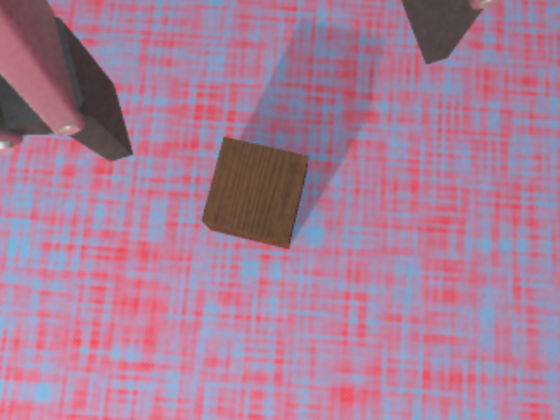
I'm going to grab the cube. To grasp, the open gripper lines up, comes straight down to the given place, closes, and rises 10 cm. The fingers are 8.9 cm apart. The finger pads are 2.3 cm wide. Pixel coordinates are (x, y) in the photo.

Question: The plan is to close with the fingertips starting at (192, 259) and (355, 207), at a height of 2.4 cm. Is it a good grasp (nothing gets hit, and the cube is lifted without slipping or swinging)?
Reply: No.
